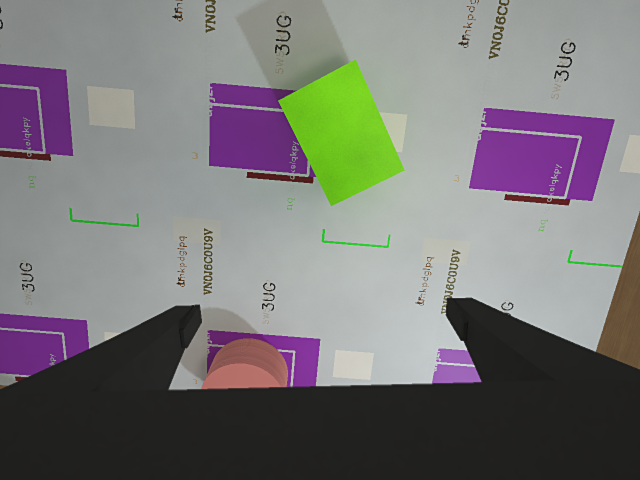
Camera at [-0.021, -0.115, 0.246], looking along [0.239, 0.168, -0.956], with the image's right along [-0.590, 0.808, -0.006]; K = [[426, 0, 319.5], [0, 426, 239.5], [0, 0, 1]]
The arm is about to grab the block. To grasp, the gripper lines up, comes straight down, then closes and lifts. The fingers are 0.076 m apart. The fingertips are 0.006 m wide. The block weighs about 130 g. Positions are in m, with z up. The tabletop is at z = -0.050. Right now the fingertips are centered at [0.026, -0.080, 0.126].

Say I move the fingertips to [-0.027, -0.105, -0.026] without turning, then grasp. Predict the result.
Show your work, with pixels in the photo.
Open fingertips: [279, 114] and [403, 109]
Their height above the table: 0.024 m
Way in: clear.
The fingers overlap it by 0.019 m from their tips.
Width at the pads: 0.054 m
Once gripped, the pads press on it about 20° from head-on.
Weight: about 130 g
Center of mass: [341, 134], 0.015 m horizontally from the middle of where it's gripped
The pads can hold that.
Answer: It's held firmly, and lifts cleanly.
